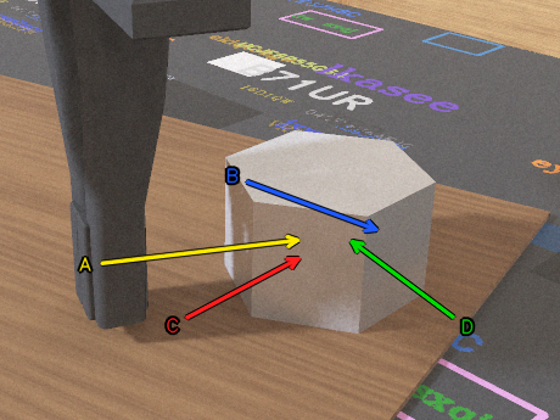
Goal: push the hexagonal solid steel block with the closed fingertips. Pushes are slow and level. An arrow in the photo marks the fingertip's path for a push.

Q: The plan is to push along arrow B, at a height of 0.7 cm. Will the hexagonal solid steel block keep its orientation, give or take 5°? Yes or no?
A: No
